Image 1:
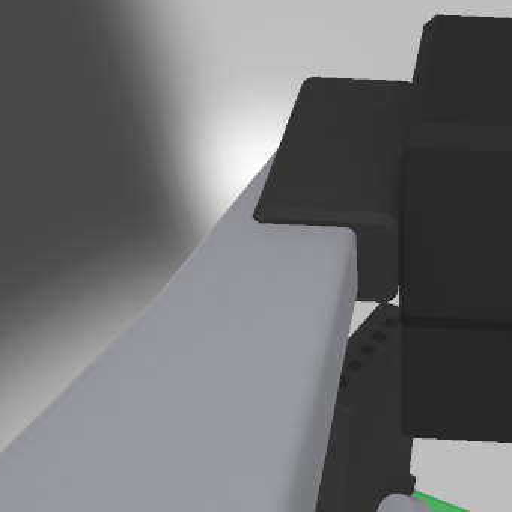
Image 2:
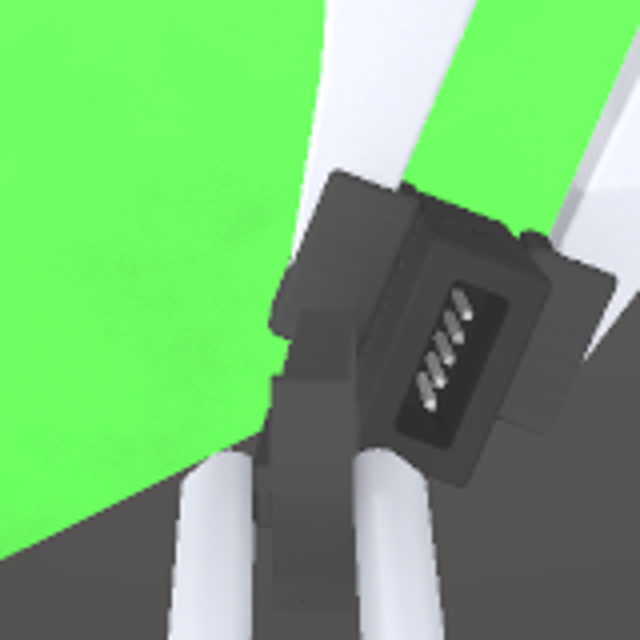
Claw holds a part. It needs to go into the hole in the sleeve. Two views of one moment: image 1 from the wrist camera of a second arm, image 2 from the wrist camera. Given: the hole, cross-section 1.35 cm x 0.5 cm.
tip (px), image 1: [368, 350]
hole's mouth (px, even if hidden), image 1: [478, 350]
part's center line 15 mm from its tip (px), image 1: [358, 481]
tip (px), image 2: [327, 392]
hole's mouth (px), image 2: [451, 365]
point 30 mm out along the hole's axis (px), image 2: [511, 520]
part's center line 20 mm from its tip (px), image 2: [314, 486]
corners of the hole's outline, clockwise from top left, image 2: [454, 277], [512, 300], [448, 452], [390, 430]
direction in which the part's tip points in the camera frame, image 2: [0.08, -0.12, 0.99]
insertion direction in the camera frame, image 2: [0.01, -0.15, 0.99]
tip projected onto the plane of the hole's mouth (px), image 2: [326, 375]
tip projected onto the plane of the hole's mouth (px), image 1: [367, 308]

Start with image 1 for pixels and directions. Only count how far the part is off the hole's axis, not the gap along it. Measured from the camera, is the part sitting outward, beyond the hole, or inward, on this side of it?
Outward

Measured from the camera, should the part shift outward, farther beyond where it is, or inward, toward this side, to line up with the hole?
Inward

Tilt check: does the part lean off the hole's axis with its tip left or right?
right

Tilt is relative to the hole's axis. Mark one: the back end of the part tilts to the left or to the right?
left

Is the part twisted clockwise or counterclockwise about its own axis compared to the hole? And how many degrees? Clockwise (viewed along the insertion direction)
counterclockwise, 22°
